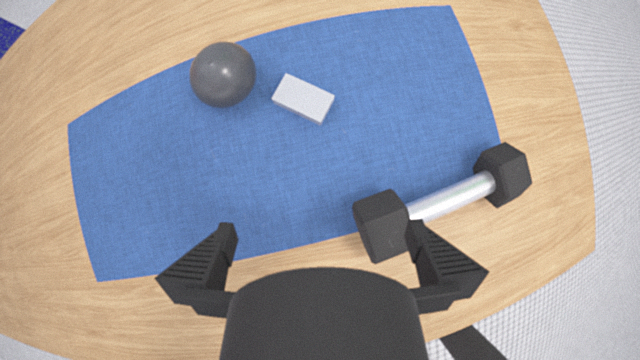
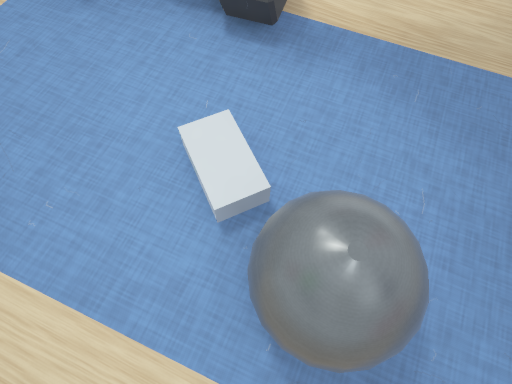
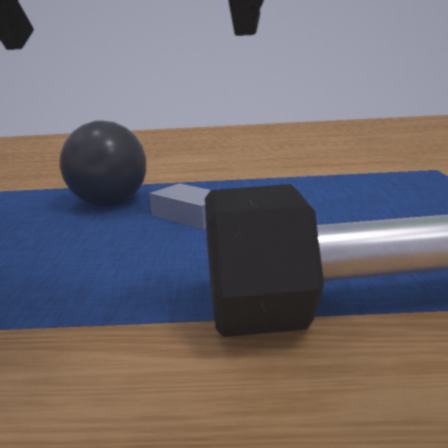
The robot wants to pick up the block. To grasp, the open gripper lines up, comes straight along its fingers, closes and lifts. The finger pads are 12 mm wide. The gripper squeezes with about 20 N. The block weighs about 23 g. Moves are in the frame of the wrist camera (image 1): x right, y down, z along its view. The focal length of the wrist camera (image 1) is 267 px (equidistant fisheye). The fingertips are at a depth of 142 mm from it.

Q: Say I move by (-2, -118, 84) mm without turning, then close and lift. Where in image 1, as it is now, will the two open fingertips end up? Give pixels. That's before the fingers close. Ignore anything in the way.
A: (266, 80) and (371, 78)

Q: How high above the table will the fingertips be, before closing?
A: 34 mm

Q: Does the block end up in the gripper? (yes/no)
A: no

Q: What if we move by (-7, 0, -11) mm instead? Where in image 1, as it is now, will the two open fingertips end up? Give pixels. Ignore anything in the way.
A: (217, 234) and (399, 232)
